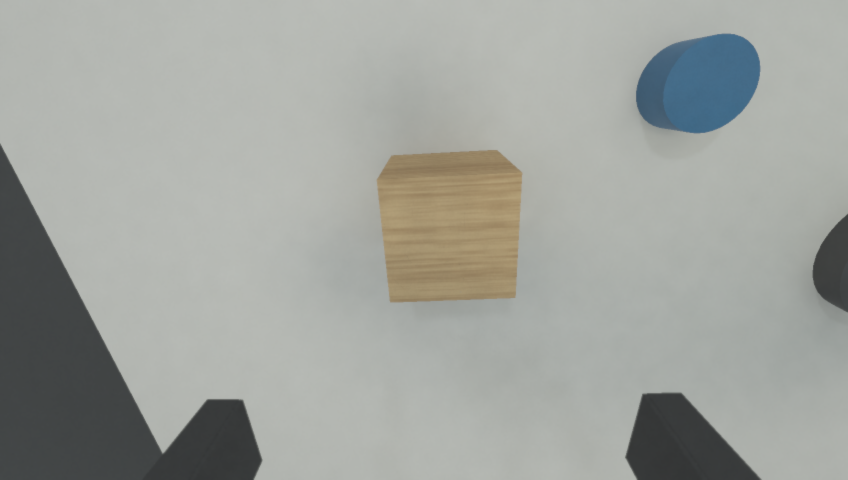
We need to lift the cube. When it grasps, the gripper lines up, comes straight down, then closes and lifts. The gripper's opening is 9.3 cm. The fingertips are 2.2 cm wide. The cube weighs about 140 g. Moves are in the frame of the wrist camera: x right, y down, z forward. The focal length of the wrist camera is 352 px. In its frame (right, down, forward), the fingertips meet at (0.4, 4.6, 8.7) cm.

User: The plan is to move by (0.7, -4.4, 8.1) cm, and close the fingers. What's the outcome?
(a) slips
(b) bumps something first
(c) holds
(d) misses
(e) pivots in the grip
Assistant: c

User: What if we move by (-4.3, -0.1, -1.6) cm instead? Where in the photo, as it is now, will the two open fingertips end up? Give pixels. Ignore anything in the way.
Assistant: (7, 465) and (462, 461)

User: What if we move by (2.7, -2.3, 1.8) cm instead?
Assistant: (371, 323) and (686, 316)
